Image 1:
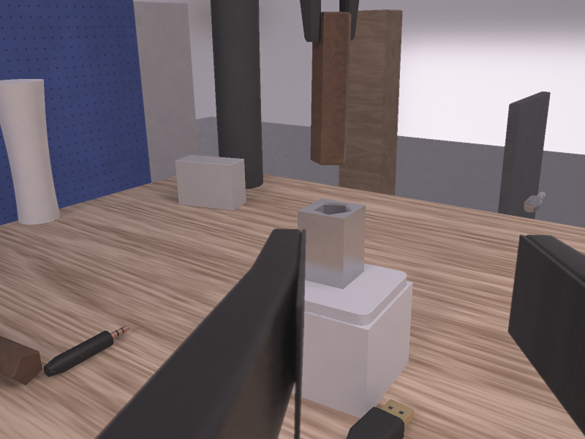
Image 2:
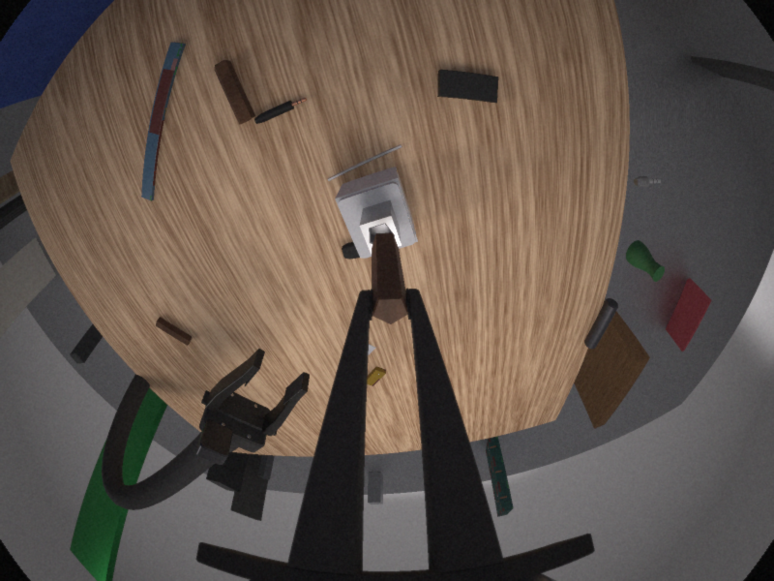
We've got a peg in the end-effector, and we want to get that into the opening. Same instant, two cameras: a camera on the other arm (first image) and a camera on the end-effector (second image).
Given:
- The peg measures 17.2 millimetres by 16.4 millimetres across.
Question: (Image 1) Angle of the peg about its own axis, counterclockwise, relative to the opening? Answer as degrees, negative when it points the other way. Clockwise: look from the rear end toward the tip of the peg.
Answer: -17
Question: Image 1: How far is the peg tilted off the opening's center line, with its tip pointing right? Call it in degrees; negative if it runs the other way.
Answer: -1
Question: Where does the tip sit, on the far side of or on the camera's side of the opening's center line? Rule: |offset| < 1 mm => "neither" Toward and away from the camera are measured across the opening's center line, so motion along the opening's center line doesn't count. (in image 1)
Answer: far side
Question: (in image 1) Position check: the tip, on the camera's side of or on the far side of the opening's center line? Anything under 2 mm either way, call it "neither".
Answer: far side
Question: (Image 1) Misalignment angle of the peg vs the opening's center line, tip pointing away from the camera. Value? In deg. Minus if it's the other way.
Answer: -2
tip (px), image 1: [329, 162]
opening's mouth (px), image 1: [331, 208]
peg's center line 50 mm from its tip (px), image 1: [332, 50]
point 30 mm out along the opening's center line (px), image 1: [332, 145]
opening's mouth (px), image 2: [380, 235]
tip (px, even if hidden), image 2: [384, 243]
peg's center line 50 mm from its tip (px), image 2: [388, 289]
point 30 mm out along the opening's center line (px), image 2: [380, 256]
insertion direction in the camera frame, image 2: [-0.01, -0.60, 0.80]
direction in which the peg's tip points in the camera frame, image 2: [-0.04, -0.59, 0.80]
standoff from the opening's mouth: 20.9 mm
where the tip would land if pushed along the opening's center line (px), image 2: [384, 229]
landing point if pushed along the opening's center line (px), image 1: [329, 204]
